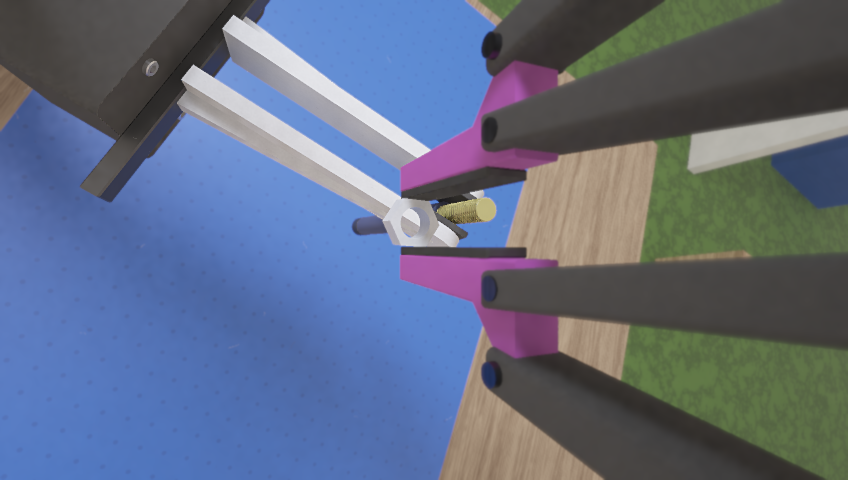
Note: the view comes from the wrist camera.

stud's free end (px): (486, 209)
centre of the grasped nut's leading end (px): (406, 223)
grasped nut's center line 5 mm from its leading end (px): (412, 223)
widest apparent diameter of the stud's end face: 24 px
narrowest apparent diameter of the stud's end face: 20 px
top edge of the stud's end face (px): (485, 197)
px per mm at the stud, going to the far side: 2.6
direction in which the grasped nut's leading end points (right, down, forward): [-0.40, -0.03, 0.91]
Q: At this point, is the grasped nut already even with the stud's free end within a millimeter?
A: yes
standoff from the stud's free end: 1 mm
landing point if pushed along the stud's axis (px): (405, 223)
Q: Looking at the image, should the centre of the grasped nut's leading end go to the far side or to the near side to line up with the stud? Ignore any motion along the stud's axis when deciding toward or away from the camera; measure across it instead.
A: far side
